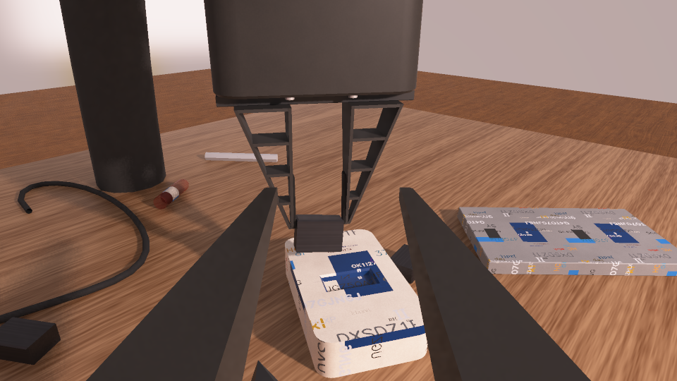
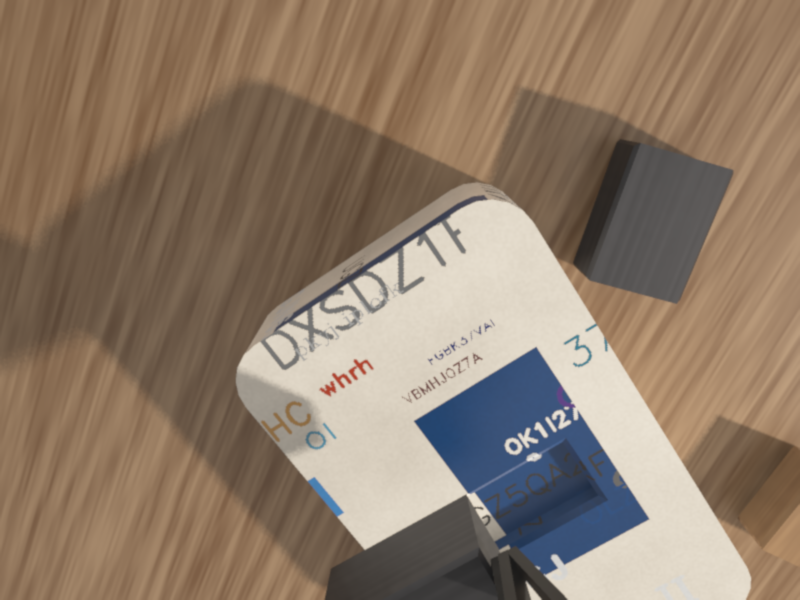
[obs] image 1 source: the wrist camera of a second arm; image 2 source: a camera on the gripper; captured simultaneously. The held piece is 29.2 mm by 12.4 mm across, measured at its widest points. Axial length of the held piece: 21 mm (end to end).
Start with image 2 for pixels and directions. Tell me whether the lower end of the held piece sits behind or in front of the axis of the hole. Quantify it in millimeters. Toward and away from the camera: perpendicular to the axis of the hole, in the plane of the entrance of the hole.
5.4 mm in front
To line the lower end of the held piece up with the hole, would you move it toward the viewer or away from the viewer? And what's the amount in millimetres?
5.4 mm away
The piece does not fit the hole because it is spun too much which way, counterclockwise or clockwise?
clockwise
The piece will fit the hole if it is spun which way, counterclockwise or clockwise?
counterclockwise
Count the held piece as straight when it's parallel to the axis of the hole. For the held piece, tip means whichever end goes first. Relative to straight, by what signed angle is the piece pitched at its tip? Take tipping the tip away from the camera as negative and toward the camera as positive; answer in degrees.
-11°
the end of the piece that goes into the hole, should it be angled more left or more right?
right
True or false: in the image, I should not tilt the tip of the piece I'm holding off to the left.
True
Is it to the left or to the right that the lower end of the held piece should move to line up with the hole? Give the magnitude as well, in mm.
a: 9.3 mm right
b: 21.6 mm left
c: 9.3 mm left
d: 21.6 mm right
d
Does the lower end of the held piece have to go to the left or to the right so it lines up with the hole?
right
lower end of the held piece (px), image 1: [317, 249]
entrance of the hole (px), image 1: [349, 279]
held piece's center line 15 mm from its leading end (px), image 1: [318, 226]
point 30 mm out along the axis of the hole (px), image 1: [350, 238]
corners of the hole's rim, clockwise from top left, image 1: [321, 276], [369, 268], [377, 282], [327, 290]
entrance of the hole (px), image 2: [516, 509]
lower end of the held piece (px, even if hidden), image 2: [414, 556]
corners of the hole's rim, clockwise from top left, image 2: [432, 520], [563, 445], [600, 498], [471, 569]
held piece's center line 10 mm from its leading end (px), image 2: [415, 586]
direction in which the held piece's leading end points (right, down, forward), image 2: [0.00, -0.12, 0.99]
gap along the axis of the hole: 16.8 mm
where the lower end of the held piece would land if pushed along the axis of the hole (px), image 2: [412, 502]
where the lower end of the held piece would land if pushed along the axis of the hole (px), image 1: [317, 271]
